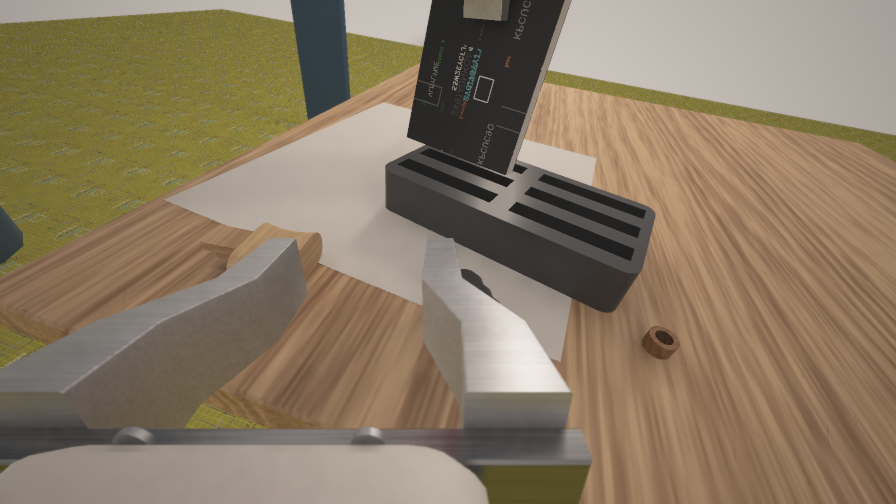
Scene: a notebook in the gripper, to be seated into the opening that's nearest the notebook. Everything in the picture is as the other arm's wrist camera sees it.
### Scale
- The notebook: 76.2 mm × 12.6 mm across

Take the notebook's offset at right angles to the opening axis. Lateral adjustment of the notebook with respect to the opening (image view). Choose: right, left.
Left
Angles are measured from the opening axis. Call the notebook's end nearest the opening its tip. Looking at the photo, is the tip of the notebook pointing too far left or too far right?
It's pointing too far left.
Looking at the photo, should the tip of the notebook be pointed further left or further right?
It should be pointed further right.
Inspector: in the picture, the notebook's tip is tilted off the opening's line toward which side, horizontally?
Left
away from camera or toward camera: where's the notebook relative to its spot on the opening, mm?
toward camera, 4.5 mm
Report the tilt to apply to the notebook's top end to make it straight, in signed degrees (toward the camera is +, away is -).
+12°
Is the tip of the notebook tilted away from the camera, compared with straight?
No
